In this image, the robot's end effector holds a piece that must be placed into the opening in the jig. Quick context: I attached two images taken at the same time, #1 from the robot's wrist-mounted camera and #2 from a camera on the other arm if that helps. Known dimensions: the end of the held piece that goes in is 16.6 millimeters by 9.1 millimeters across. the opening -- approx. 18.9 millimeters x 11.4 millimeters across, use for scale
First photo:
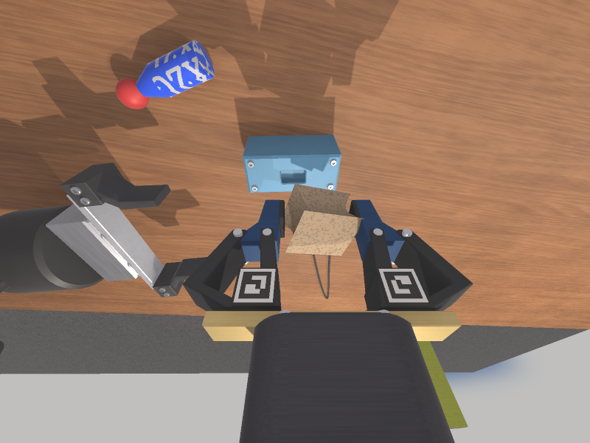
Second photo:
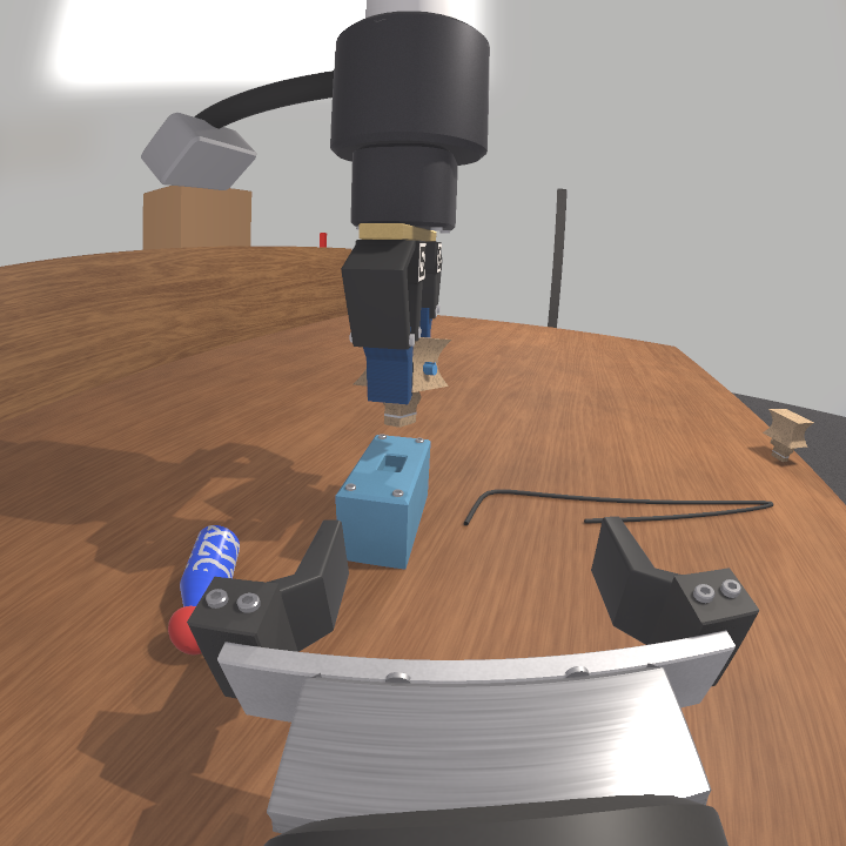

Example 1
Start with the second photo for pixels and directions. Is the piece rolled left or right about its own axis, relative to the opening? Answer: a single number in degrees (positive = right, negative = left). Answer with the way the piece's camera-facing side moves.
-19

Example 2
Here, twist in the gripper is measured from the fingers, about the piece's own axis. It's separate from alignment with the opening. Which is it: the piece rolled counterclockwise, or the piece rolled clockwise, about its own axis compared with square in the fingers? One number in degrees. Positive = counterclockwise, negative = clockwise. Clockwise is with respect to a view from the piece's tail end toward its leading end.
-19

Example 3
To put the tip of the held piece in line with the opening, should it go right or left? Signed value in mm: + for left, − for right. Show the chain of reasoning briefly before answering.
Leading end at (400, 423), opening at (392, 462)
Gap along the axis ≈ 17.3 mm
Pushed straight in, it lands at (399, 454)
Its miss has a component of 7.1 px right
Scale that way ≈ 1.97 px/mm
Offset = 7.1 / 1.97 = 3.6 mm
Answer: 3.6

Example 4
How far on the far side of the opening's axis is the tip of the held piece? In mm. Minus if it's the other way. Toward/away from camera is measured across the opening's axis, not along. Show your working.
The second photo: leading end at (400, 423), opening at (392, 462)
The first photo: leading end at (307, 192), opening at (293, 177)
Let g be the gap along the axis, d the offset away from the second photo's camera, and s the offset to the right in the second photo
s ≈ 3.6 mm
In the second photo it looks 19.5 mm out along the axis: 0.9 g + 0.43 d = 19.5
In the first photo it looks 9.5 mm across the axis (right is positive): 0.99 d + 0.16 s = 9.5
Solving: g = 17.4 mm, d = 9.0 mm
Answer: 9.0

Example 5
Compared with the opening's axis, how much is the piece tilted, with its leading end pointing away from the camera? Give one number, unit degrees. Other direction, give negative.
-9
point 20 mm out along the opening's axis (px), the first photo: (294, 192)
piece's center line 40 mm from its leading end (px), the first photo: (323, 231)
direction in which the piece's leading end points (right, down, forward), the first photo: [-0.20, -0.66, 0.72]
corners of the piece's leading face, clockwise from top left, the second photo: (384, 424), (400, 420), (415, 422), (399, 427)
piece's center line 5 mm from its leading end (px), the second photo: (400, 413)
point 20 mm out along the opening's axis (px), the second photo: (392, 424)
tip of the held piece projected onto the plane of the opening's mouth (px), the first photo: (305, 178)

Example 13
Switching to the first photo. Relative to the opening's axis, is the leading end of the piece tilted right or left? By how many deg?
left, 9°
